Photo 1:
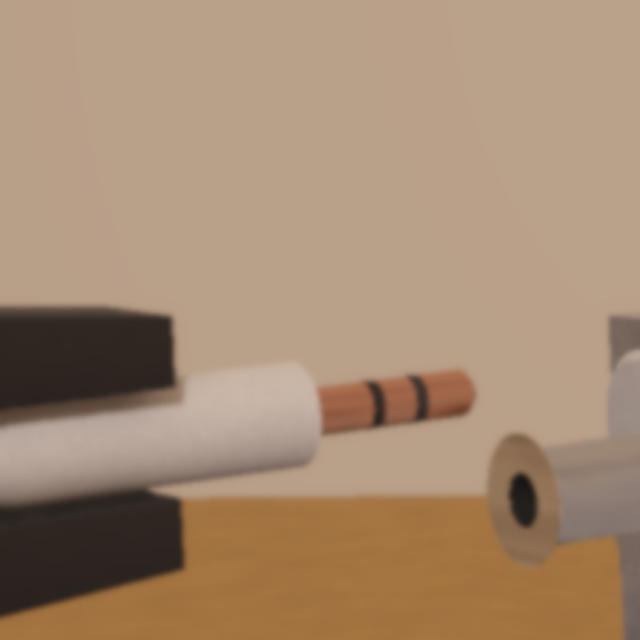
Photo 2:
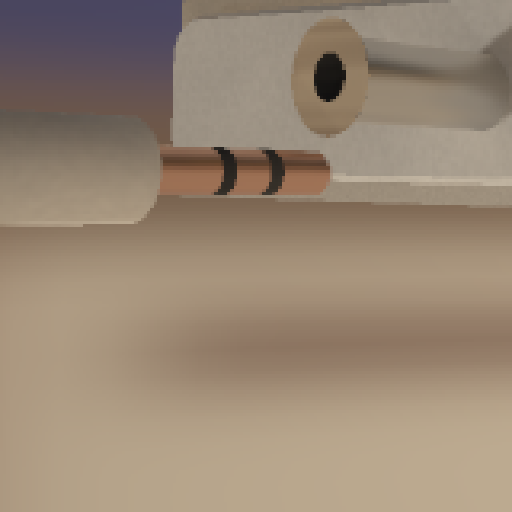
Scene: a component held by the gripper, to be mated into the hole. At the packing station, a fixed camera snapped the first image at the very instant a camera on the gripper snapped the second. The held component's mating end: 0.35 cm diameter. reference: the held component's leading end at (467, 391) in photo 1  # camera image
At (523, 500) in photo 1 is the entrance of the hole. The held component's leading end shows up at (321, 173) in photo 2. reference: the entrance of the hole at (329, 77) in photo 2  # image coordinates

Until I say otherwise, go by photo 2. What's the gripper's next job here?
Move the component 0.8 cm up in the image and 0.3 cm away from the camera. Then guide it straight in.
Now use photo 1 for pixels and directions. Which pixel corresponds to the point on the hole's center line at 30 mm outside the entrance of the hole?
(149, 561)
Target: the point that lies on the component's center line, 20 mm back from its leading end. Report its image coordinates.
(219, 424)
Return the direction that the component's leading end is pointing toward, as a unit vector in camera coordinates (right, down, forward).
[0.79, -0.05, 0.61]
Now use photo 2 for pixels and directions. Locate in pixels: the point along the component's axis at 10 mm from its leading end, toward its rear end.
(189, 171)
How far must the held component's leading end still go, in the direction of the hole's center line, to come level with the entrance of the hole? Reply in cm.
0.2 cm
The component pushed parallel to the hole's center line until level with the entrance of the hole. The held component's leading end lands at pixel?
(350, 174)
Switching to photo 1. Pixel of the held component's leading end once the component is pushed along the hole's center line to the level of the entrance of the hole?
(496, 387)
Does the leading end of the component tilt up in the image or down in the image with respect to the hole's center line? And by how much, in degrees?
0°
